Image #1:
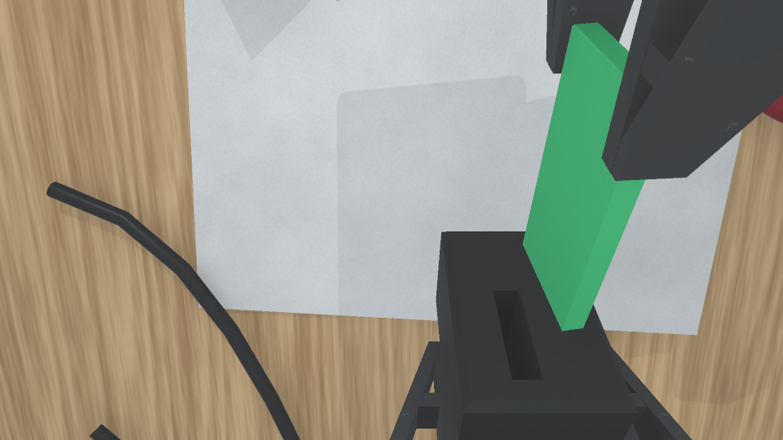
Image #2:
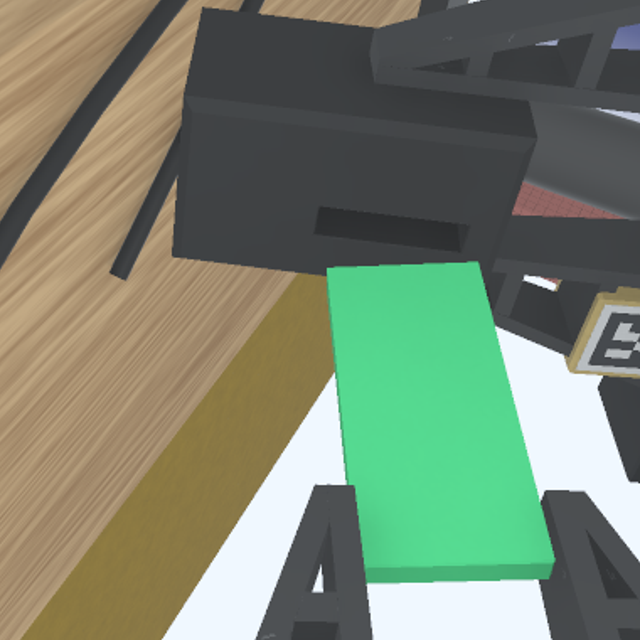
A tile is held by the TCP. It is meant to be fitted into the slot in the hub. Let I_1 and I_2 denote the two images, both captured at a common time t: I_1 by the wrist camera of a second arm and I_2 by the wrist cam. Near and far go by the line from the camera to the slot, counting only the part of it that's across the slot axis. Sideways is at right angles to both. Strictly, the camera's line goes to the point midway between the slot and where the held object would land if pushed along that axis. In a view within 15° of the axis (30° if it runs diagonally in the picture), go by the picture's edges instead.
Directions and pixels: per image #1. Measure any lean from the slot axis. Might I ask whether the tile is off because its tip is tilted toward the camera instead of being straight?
No
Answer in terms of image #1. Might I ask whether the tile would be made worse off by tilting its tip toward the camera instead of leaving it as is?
No
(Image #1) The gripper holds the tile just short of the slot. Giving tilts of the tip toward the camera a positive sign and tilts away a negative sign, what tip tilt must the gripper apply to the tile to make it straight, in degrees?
+5°
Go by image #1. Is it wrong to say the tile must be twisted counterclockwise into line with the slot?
Yes
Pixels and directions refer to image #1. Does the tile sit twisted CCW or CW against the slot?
It sits twisted 8° CCW.
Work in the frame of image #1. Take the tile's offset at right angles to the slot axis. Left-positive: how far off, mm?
-4 mm
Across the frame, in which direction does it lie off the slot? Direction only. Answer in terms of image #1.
right
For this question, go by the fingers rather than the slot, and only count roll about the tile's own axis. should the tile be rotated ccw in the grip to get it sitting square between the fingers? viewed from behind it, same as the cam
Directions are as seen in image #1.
no
